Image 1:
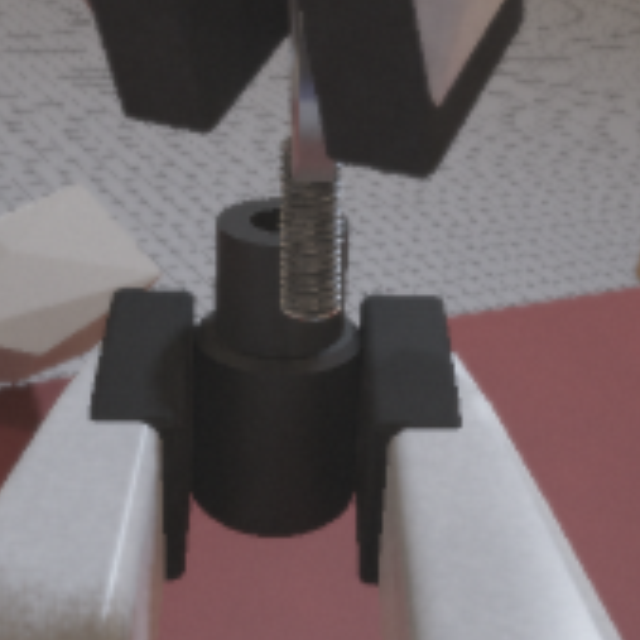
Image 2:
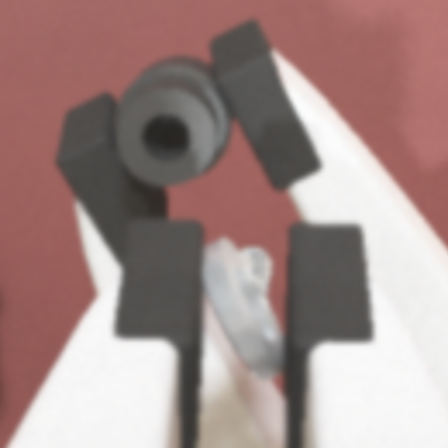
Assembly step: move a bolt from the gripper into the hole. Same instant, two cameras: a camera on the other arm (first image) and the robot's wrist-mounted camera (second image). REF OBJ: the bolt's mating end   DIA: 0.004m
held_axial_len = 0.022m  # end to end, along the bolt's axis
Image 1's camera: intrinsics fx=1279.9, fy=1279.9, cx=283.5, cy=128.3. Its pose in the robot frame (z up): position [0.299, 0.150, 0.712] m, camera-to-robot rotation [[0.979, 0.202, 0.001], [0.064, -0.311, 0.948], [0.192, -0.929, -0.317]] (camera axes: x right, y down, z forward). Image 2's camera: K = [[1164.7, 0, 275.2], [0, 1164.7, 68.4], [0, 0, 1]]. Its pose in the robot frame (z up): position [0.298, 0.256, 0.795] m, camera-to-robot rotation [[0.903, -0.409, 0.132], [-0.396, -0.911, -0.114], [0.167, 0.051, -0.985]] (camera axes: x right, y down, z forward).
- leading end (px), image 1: (310, 308)
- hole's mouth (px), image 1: (283, 220)
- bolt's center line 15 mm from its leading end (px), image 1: (311, 81)
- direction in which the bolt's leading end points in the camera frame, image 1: [0.00, 0.96, 0.27]
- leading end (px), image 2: (252, 265)
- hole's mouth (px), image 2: (166, 137)
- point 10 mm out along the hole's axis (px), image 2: (158, 154)
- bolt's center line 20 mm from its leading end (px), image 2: (239, 324)
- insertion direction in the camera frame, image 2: [-0.02, -0.10, 1.00]
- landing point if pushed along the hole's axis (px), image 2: (252, 264)
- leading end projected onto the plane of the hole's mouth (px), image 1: (310, 312)

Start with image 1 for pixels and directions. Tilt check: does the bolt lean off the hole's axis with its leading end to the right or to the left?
right

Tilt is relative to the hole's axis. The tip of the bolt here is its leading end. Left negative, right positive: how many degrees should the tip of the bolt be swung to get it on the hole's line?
-2°

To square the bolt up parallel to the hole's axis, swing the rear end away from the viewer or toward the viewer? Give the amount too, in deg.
toward, 1°

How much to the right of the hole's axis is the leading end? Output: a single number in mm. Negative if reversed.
+2.2

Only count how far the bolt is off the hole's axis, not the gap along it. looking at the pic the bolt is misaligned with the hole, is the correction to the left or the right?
to the left

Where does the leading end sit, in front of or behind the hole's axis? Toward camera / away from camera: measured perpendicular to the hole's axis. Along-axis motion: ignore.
in front

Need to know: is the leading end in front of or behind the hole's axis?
in front

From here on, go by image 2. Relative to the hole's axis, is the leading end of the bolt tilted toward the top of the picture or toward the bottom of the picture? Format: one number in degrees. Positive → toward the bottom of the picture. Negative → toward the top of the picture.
0
